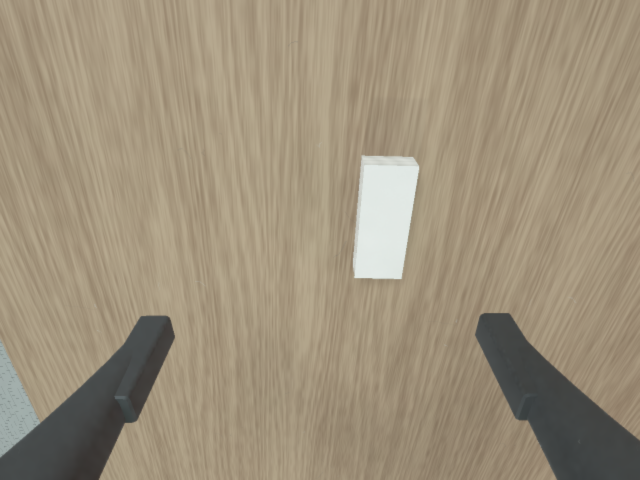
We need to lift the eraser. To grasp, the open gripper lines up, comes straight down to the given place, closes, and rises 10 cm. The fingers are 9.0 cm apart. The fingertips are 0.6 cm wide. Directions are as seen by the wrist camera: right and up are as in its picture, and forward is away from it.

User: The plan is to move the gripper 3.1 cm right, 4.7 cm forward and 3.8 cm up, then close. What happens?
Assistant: It's held firmly, and lifts cleanly.

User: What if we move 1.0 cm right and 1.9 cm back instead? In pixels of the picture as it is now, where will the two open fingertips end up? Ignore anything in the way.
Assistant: (185, 343) and (549, 341)

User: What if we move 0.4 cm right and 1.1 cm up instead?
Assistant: (187, 291) and (490, 288)

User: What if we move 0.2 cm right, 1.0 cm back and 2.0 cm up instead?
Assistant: (169, 259) and (500, 256)

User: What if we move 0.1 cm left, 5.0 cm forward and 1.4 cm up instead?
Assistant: (214, 268) and (426, 266)
